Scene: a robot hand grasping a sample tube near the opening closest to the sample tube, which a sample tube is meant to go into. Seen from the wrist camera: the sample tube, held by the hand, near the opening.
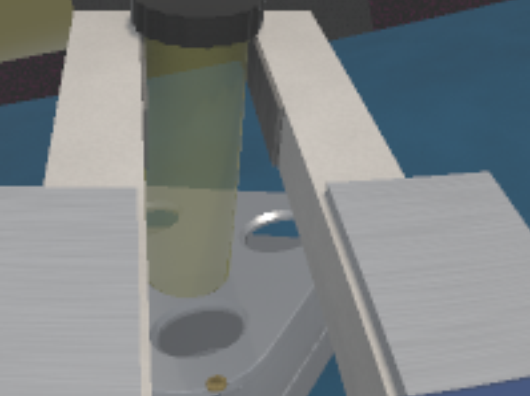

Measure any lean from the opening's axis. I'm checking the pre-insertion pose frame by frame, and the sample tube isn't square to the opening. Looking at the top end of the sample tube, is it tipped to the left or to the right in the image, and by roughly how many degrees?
To the right, about 12°

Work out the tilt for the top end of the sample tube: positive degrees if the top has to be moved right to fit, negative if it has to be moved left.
-12°

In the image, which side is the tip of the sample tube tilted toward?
Left

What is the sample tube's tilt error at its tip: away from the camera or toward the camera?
The tip is off by 12° away from the camera.
